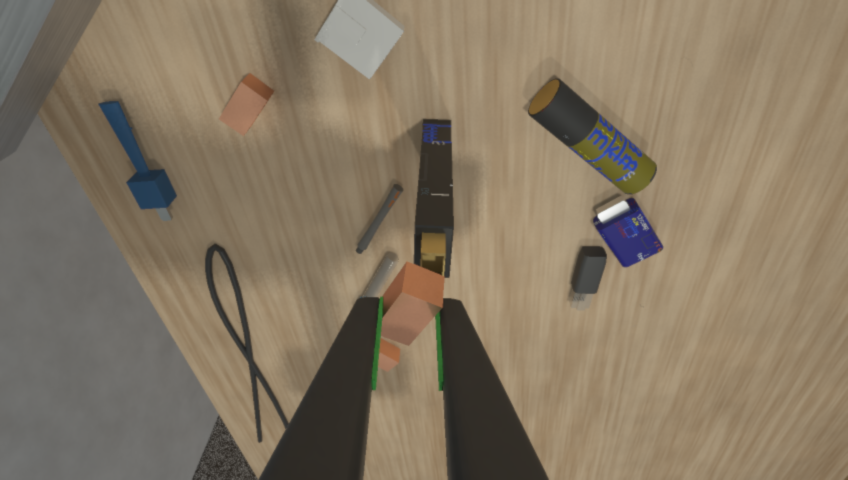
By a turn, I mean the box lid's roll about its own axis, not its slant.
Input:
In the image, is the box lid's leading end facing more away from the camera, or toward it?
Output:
away
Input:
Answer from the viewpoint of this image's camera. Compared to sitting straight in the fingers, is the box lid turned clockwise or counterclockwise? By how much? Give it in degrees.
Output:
clockwise, 25 degrees
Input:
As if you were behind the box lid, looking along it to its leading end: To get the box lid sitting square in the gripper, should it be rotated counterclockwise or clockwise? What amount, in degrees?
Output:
counterclockwise, 25 degrees
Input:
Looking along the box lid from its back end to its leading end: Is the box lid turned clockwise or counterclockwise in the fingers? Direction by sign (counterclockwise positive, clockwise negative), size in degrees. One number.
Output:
-25
